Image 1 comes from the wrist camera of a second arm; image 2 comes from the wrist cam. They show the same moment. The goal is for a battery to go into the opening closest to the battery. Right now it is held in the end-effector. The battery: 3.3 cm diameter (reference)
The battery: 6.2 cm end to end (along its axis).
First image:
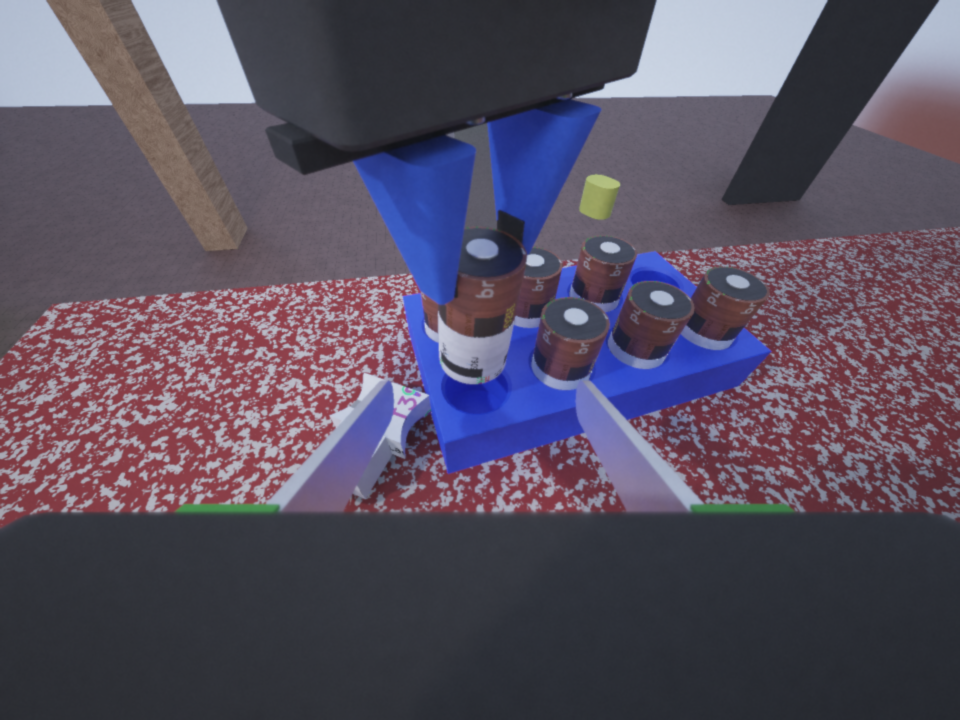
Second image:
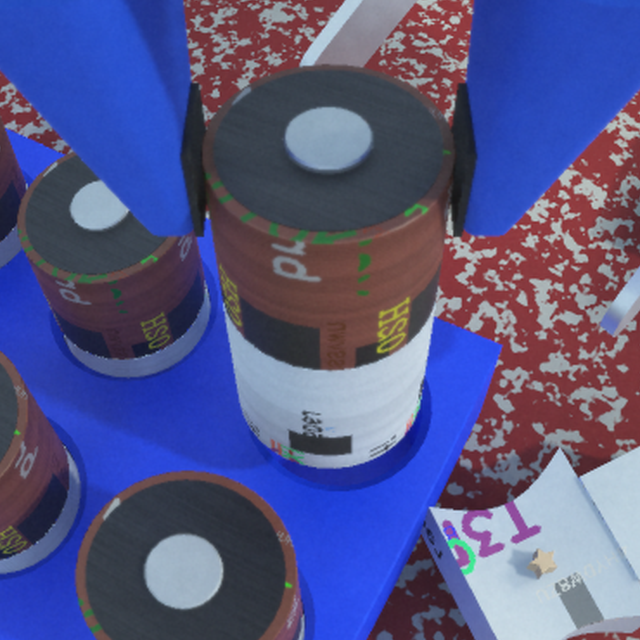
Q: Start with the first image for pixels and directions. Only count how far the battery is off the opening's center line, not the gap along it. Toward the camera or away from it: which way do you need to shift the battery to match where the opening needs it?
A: Toward

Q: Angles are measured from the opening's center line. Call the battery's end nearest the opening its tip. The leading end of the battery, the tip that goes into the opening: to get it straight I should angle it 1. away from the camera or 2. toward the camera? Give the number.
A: 2

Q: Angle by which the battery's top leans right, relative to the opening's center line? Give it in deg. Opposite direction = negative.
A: 3

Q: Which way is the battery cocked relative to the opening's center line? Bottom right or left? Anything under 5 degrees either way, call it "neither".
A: neither
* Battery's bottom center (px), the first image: [472, 357]
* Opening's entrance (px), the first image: [476, 384]
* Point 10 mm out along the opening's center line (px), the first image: [476, 372]
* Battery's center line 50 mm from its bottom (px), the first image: [480, 275]
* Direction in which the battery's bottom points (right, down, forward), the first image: [-0.08, 0.62, 0.78]
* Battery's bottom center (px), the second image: [330, 387]
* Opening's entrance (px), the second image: [338, 403]
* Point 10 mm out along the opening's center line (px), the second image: [339, 381]
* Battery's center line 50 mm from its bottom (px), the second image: [328, 200]
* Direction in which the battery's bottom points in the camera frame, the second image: [0.01, 0.68, 0.73]
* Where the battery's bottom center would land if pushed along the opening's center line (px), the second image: [330, 424]
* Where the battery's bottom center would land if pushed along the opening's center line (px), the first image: [472, 378]
